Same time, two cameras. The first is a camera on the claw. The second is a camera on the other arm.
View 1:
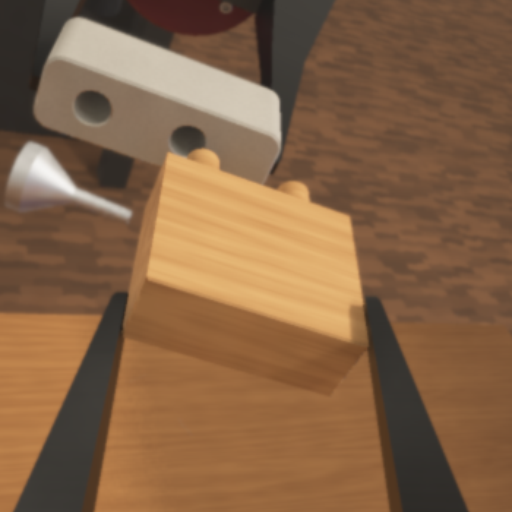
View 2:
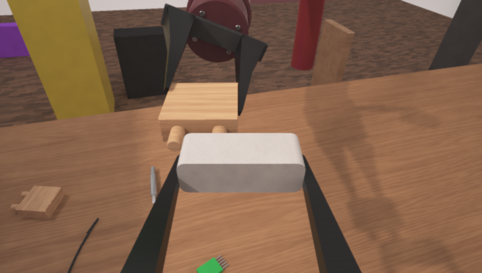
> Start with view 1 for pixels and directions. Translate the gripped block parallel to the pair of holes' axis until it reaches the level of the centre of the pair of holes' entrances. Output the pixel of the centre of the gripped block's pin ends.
(248, 171)

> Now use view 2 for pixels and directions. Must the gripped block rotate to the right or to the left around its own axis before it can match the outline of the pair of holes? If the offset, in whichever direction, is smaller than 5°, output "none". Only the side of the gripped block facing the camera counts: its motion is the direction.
none

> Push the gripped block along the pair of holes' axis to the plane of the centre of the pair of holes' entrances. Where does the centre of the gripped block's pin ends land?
(195, 150)

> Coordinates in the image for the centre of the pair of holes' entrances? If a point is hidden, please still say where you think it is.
(249, 147)

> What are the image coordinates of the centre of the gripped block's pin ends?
(196, 146)

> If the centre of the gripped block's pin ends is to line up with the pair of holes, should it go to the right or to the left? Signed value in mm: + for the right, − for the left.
+26.2

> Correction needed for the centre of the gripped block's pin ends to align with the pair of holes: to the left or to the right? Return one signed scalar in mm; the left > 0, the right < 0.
-26.2

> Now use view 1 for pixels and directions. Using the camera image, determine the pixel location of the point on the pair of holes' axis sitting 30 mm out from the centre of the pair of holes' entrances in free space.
(121, 204)

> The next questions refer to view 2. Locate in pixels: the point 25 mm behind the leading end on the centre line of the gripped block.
(201, 117)

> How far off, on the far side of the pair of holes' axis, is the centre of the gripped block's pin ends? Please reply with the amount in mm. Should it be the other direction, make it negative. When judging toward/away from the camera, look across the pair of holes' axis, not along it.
+4.4

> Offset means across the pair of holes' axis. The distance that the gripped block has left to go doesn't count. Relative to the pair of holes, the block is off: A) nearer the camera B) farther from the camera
B

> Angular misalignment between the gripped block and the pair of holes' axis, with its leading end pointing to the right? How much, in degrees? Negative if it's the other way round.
0

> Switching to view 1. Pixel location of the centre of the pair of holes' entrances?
(140, 125)

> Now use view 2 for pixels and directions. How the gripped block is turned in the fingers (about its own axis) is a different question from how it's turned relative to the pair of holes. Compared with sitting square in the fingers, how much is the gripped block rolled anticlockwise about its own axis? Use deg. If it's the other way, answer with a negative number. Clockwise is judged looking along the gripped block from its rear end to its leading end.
-22

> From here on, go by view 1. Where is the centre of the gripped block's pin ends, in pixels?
(248, 178)

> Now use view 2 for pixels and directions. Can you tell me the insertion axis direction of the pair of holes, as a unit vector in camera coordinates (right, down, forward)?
[0.00, 0.63, -0.78]

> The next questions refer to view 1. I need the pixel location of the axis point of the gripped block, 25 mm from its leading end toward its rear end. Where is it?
(246, 246)

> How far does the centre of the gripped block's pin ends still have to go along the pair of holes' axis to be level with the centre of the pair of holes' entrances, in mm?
2.7 mm

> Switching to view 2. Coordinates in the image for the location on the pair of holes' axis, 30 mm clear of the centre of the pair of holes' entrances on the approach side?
(248, 112)
